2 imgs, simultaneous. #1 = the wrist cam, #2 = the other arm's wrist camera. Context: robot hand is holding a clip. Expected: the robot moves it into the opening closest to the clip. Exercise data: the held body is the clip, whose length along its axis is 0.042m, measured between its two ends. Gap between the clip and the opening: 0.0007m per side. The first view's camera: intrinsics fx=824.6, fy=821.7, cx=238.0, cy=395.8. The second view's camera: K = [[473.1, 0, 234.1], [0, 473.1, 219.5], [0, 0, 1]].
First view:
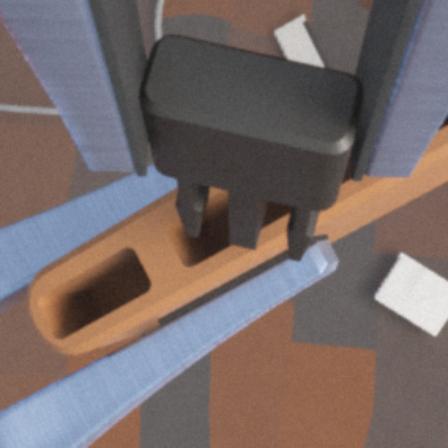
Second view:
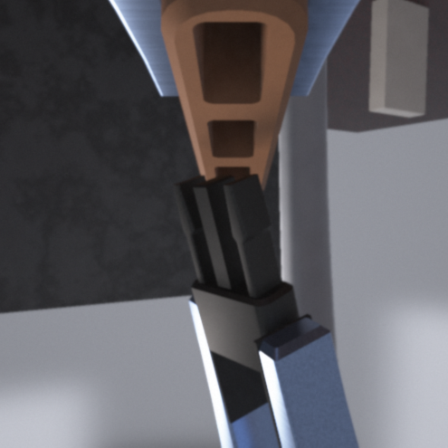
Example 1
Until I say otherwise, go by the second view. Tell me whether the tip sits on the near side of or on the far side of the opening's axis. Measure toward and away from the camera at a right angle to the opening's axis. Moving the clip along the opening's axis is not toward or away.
Far side

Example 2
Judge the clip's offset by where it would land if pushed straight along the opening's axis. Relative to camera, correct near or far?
Near

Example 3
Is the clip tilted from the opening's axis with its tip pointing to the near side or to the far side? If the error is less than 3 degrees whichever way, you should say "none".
Near side

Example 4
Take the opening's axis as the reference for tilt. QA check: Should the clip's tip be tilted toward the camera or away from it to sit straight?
The tip should be tilted 24° away from the camera.

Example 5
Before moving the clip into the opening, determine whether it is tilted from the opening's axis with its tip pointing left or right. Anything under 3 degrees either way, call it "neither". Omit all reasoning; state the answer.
Left

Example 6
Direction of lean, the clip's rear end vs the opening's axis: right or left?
Right

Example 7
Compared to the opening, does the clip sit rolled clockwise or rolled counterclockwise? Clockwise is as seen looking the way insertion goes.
Clockwise

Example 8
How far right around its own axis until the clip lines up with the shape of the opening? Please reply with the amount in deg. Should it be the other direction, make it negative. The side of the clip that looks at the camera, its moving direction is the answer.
-39

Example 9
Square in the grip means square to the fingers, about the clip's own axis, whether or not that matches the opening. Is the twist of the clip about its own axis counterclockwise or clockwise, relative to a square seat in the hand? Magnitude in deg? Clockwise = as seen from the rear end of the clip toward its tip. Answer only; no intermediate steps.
13 degrees clockwise

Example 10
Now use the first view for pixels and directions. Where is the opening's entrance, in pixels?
[228, 217]

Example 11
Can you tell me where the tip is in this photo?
[248, 227]

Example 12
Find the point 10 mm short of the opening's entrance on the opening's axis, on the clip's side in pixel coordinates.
[211, 217]

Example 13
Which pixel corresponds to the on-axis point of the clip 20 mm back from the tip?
[249, 173]

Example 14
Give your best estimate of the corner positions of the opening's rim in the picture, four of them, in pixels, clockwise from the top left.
[162, 225], [274, 160], [298, 208], [185, 271]

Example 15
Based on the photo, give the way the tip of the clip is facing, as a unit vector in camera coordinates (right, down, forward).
[0.00, 0.18, 0.98]

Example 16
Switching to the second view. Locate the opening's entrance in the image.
[232, 141]

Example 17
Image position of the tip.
[213, 179]

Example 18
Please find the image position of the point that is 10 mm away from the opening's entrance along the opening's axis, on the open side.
[232, 189]

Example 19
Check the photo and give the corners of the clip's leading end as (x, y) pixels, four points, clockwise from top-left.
[172, 185], [199, 175], [259, 173], [229, 185]

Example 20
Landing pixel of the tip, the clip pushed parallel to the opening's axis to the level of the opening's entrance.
[213, 147]

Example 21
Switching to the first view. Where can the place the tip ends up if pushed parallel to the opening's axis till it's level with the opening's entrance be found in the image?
[259, 226]

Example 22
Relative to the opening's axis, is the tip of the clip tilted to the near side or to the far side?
Far side
